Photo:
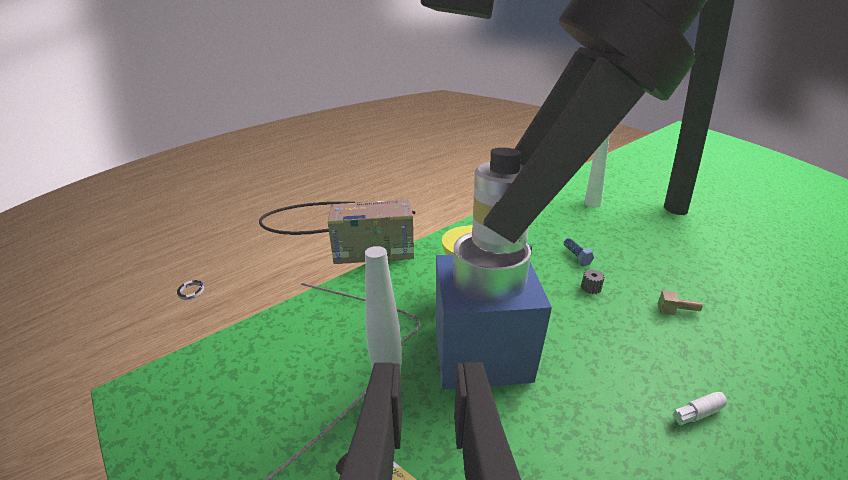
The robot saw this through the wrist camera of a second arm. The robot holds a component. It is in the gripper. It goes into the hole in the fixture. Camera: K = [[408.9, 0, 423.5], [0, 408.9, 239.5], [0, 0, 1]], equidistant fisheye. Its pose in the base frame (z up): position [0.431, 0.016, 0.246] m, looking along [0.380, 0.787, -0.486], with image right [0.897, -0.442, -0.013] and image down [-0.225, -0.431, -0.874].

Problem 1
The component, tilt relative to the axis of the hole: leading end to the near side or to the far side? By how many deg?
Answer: 0°
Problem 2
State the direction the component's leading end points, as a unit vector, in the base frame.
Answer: [0.00, 0.00, -1.00]
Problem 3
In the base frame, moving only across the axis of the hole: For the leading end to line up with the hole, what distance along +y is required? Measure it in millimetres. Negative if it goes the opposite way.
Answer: 2.5
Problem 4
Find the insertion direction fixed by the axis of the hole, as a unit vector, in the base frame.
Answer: [0.00, 0.00, -1.00]
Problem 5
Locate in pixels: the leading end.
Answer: (499, 241)
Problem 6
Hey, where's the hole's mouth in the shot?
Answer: (492, 247)
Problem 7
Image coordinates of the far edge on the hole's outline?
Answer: (493, 232)
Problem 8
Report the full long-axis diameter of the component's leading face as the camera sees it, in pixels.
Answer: 49
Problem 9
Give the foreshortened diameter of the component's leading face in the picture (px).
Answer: 24
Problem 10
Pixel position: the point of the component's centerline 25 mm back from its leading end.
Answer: (501, 208)
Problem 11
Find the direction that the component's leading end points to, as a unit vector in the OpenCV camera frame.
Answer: [0.01, 0.87, 0.48]
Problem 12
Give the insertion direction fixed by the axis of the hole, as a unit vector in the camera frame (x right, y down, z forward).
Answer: [0.01, 0.87, 0.49]
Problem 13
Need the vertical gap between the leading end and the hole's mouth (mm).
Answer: 5.2
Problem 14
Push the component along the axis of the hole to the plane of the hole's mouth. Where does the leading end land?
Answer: (498, 248)
